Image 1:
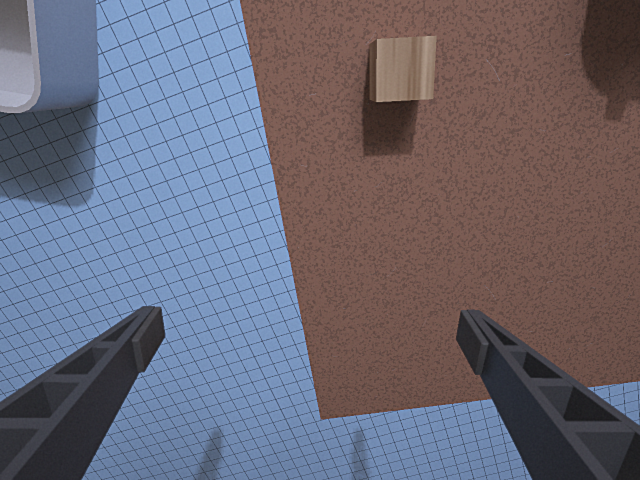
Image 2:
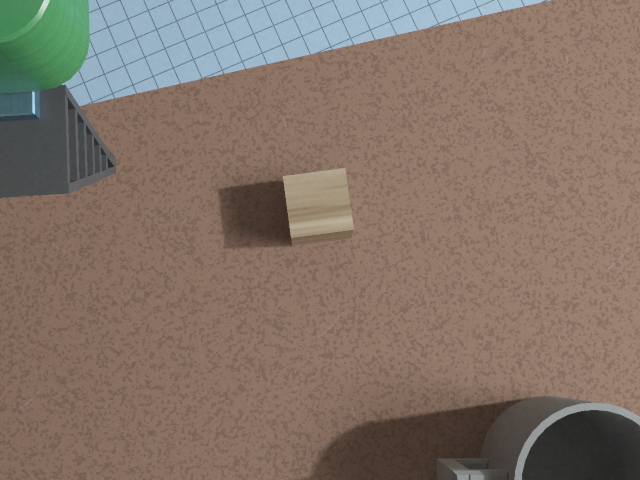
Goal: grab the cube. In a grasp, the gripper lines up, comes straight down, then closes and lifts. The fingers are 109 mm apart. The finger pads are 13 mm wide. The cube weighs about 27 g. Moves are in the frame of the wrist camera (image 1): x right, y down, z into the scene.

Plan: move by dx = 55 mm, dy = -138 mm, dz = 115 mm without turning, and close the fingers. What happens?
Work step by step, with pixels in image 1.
Open fingertips: [316, 76] and [480, 79]
Their height above the table: 17 mm
Way in: clear.
The fingers overlap it by 19 mm from their tips.
Width at the pads: 35 mm
Once gripped, the pads press on it head-on.
Weight: about 27 g
Center of mass: [400, 70], 5 mm horizontally from the middle of where it's gripped
The pads can hold that.
Answer: It's held firmly, and lifts cleanly.

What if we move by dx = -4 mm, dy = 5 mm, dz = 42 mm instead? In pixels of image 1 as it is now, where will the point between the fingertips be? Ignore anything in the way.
[305, 316]

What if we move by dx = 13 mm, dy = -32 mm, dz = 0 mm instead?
[347, 236]
